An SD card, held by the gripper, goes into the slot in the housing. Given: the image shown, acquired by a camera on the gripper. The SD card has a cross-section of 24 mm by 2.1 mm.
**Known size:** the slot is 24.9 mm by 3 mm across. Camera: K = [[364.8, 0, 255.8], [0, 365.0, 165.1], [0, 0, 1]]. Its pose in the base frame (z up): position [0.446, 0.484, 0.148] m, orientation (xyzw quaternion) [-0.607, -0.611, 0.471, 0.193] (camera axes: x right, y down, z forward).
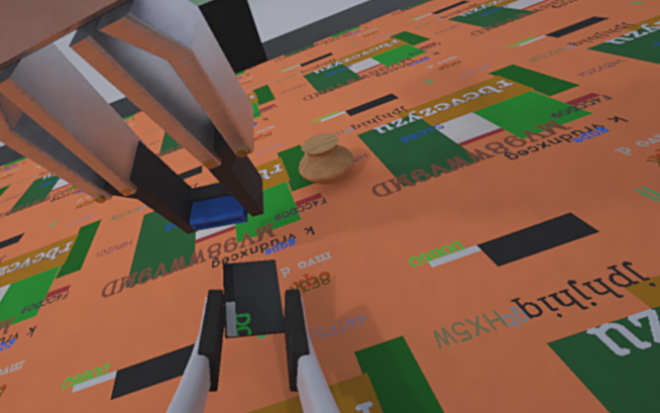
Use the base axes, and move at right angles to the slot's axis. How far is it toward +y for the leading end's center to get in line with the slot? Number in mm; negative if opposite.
-17
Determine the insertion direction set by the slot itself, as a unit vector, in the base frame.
[-0.96, -0.10, 0.26]
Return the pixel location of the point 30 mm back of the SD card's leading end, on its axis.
(255, 329)
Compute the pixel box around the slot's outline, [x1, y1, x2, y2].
[194, 217, 242, 228]
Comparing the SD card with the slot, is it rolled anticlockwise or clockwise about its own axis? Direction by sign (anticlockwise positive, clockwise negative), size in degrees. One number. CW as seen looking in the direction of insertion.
-17
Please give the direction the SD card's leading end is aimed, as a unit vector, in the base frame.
[-0.94, -0.20, 0.27]
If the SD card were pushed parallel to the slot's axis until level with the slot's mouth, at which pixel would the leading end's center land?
(249, 217)
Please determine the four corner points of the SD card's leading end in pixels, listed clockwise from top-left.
(222, 263), (275, 259), (275, 261), (222, 265)
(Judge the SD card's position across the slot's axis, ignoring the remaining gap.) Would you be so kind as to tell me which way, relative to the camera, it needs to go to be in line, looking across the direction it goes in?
Away from the camera
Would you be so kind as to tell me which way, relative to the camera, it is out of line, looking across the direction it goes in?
Toward the camera
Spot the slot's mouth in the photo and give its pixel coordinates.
(218, 223)
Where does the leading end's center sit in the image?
(249, 262)
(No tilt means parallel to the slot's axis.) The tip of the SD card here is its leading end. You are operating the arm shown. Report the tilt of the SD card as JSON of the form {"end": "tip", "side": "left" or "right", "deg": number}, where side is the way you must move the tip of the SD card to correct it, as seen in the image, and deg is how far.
{"end": "tip", "side": "right", "deg": 5}
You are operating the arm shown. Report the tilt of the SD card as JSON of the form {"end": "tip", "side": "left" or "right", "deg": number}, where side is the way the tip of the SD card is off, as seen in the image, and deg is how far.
{"end": "tip", "side": "left", "deg": 5}
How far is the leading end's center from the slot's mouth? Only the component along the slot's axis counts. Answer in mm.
25 mm
